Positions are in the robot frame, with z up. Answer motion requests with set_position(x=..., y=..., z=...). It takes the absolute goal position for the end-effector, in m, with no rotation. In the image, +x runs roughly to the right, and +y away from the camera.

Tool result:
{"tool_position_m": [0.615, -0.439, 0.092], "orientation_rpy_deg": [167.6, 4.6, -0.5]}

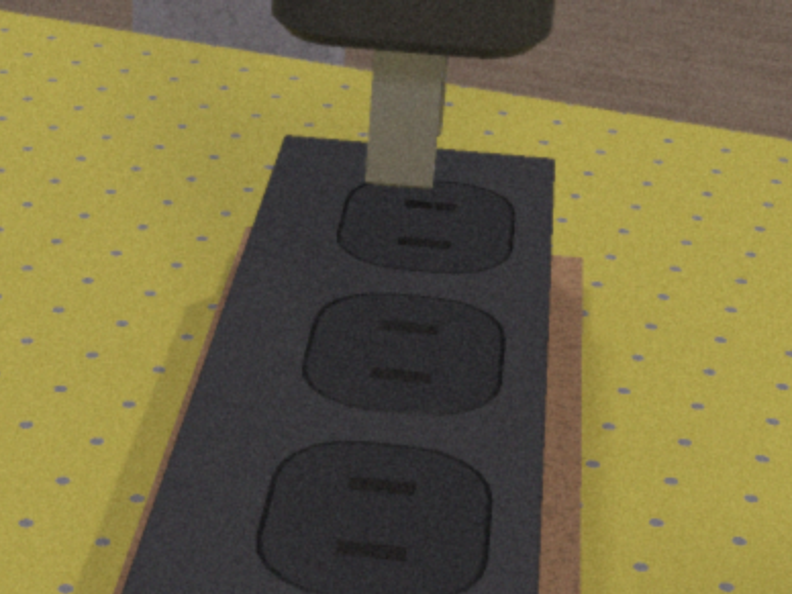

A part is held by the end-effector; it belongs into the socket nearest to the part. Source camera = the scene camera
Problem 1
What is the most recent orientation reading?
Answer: [167.6, 4.6, -0.5]
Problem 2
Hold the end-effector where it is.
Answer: set_position(x=0.615, y=-0.439, z=0.092)
